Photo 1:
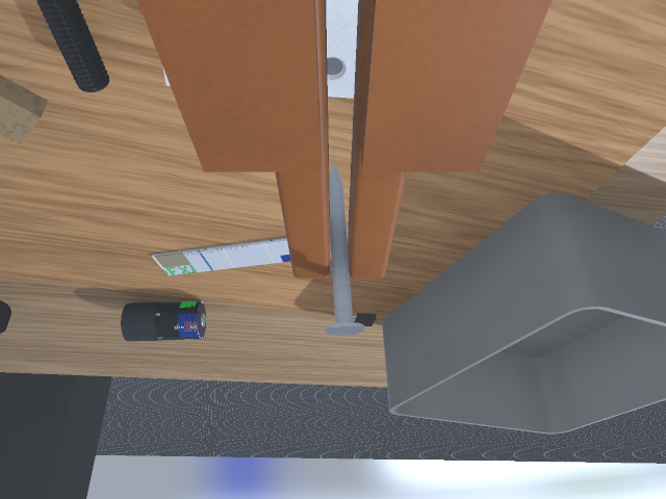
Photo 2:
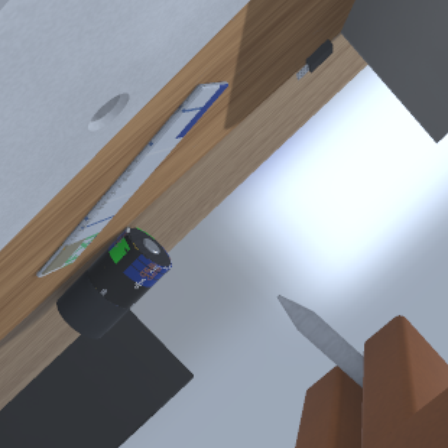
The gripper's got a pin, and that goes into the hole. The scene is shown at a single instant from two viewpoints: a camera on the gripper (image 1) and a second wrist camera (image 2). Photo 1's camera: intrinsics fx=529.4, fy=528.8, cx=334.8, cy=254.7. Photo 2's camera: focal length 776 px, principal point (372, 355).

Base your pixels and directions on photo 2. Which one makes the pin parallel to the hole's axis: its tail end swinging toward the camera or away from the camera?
toward

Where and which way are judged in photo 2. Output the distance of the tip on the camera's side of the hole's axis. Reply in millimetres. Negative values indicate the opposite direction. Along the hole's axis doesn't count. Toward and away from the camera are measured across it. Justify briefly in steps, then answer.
Photo 2: tip at (278, 296), hole at (109, 112)
Photo 1: tip at (333, 164), hole at (332, 68)
Let g be the gap along the axis, d the offset away from photo 2's camera, and s the offset to the right in photo 2
s ≈ -0.4 mm
In photo 2 it looks 40.6 mm out along the axis: 0.96 g + 0.29 d = 40.6
In photo 1 it looks 26.4 mm out along the axis: 0.61 g + 0.76 d + 0.24 s = 26.4
Solving: g = 41.9 mm, d = 1.2 mm
Answer: -1.2

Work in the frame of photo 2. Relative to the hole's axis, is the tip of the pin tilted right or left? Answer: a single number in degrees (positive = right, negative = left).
-5
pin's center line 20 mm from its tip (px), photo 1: (337, 227)
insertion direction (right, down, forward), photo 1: [-0.03, -0.84, 0.55]
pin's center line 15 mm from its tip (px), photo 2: (337, 349)
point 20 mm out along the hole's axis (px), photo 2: (191, 200)
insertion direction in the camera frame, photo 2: [-0.67, -0.73, -0.14]
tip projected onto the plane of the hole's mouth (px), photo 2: (109, 115)
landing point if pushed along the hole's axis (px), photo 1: (330, 71)

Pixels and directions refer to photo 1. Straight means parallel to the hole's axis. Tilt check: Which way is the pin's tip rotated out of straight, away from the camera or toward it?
The tip is rotated 12° toward the camera.

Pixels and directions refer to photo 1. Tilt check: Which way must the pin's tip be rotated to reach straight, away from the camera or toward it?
The tip must be rotated 12° away from the camera.

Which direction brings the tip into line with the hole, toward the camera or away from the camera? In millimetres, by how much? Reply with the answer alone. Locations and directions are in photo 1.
toward, 1.1 mm

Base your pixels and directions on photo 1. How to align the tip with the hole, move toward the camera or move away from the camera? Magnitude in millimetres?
toward, 1.1 mm
